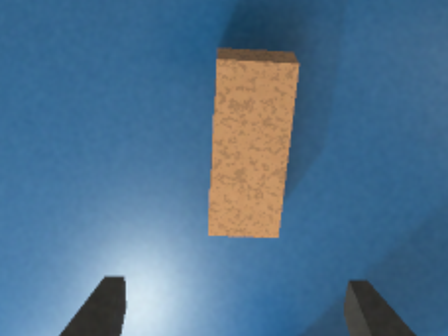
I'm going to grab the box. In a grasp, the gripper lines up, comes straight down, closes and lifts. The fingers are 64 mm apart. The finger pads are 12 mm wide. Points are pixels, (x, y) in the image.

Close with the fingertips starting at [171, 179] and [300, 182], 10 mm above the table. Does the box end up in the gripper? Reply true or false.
true
